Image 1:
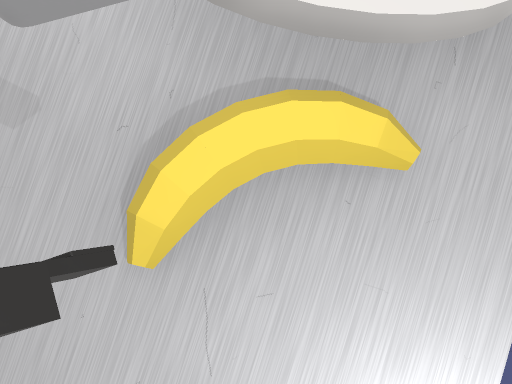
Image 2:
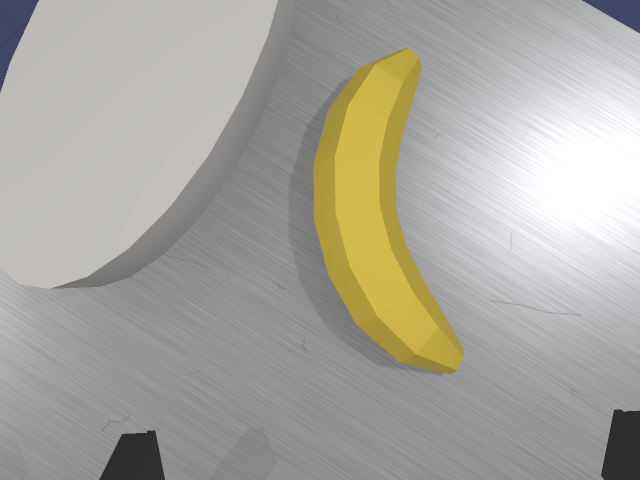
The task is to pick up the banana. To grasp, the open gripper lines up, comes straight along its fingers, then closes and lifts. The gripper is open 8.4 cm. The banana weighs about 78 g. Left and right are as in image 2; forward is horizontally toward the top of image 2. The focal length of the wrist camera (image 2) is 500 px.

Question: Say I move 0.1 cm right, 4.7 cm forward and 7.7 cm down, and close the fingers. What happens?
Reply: The fingers miss it, and close on air.
